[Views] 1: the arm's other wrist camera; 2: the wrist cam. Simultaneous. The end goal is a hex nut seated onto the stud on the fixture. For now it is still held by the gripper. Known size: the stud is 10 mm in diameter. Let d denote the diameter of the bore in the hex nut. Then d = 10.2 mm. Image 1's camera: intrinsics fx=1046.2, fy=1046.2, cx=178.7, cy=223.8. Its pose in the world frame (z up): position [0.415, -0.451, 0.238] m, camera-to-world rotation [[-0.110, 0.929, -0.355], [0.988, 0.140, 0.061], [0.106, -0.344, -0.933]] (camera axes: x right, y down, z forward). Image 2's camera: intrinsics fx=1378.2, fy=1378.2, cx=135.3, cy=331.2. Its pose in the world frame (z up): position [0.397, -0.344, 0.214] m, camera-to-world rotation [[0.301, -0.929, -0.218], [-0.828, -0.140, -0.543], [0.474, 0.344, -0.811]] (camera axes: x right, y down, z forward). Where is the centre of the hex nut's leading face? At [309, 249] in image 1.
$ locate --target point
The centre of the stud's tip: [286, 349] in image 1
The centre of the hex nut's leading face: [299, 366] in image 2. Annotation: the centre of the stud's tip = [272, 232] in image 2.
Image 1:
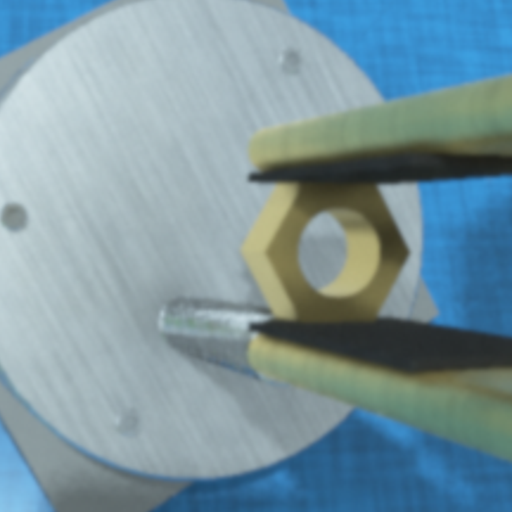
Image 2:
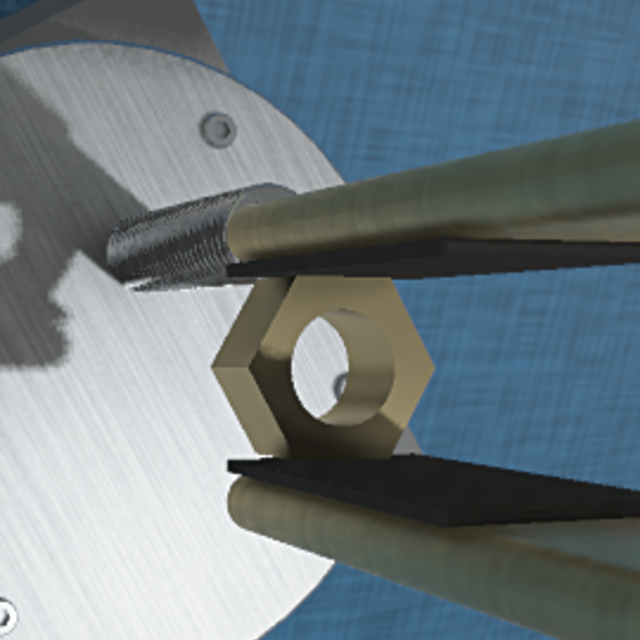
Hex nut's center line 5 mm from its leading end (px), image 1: [326, 251]
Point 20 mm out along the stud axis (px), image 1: [360, 370]
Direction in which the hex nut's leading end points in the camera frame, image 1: [-0.28, -0.01, 0.96]
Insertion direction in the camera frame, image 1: [-0.32, 0.00, 0.95]
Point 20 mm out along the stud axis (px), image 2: [370, 215]
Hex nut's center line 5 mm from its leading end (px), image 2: [325, 367]
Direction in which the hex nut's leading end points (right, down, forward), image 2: [-0.35, 0.01, 0.94]
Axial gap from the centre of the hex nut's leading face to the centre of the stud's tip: 7 mm
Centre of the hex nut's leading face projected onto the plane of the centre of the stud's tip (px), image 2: [270, 365]
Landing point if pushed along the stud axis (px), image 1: [287, 248]
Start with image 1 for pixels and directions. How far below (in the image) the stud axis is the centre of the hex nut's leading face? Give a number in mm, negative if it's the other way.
-13
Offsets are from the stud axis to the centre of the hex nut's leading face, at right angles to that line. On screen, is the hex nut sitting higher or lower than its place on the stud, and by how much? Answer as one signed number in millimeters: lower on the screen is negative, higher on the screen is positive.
+13 mm
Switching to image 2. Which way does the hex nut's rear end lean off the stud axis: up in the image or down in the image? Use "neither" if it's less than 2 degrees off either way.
neither
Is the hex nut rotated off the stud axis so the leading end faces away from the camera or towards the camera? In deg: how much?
1.9 degrees towards
